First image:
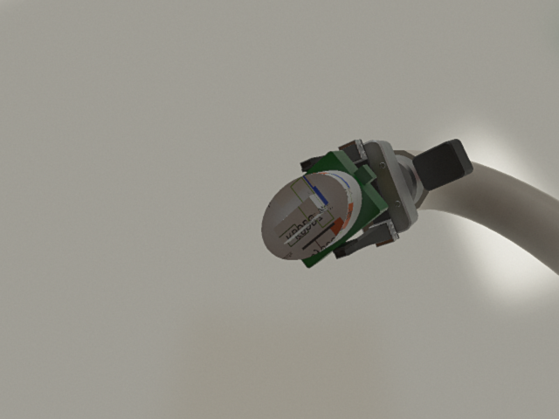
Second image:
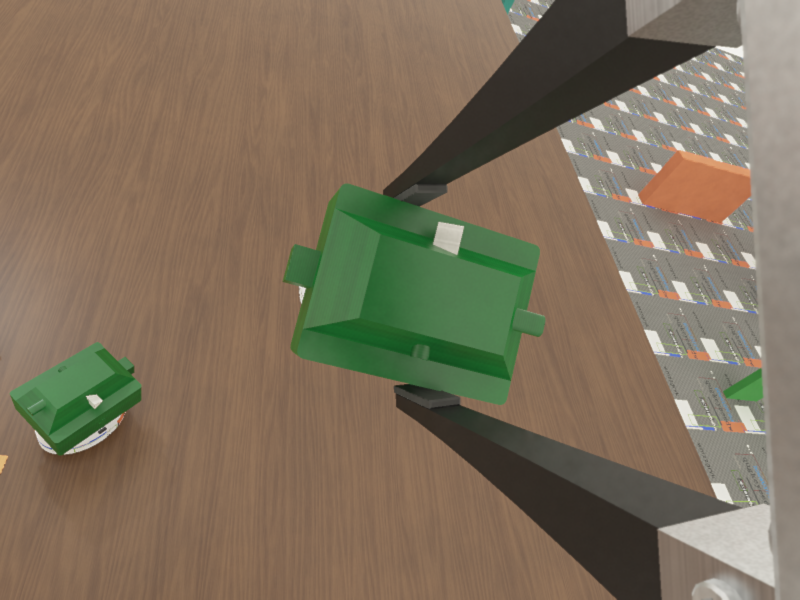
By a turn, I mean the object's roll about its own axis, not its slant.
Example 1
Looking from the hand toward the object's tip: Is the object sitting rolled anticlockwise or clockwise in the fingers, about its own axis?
Clockwise
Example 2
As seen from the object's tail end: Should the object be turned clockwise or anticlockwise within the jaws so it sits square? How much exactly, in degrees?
Anticlockwise, 18°
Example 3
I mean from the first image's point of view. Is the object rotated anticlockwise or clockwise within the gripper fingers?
Anticlockwise
